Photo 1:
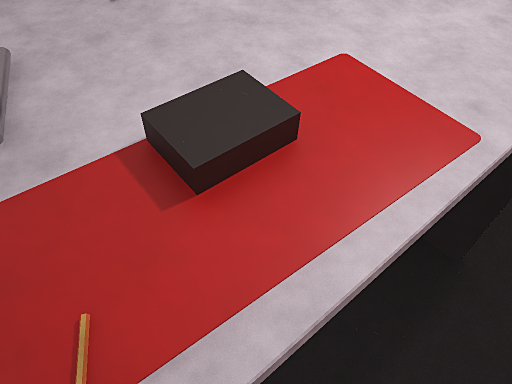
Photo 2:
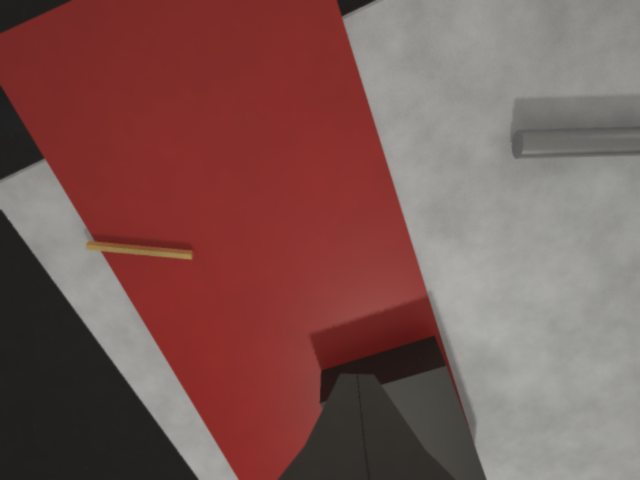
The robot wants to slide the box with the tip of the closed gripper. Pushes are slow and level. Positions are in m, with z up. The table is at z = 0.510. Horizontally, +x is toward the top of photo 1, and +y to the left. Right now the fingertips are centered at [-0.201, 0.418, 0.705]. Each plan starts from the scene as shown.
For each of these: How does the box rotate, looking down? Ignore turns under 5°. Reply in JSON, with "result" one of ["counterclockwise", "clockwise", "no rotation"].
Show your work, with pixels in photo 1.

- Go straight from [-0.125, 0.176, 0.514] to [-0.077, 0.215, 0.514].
Center of mass: [222, 126]
Path: [289, 161] to [253, 130]
Looking along the push, its line passes 0.035 m right of the center of mass.
Pushing on the right turns it counterclockwise.
Answer: {"result": "counterclockwise"}

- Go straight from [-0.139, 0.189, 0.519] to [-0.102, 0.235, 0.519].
Center of mass: [222, 126]
Path: [277, 166] to [234, 141]
The line of the push goes through the center of mass.
That leaves almost no lever to turn it.
Answer: {"result": "no rotation"}

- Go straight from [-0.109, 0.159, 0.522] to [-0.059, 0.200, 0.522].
Center of mass: [222, 126]
Path: [305, 145] to [266, 115]
Looking along the push, its line passes 0.058 m right of the center of mass.
Pushing on the right turns it counterclockwise.
Answer: {"result": "counterclockwise"}
